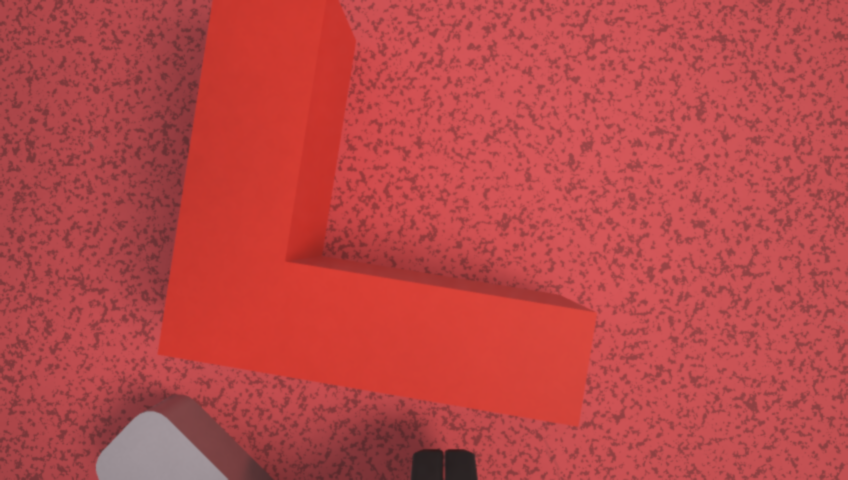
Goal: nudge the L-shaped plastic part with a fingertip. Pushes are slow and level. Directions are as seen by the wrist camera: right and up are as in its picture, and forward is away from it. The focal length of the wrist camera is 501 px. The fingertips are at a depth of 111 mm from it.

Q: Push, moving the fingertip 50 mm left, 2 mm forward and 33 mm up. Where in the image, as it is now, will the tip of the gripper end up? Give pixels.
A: (222, 315)

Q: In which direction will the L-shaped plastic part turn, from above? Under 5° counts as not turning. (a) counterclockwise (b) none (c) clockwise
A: c
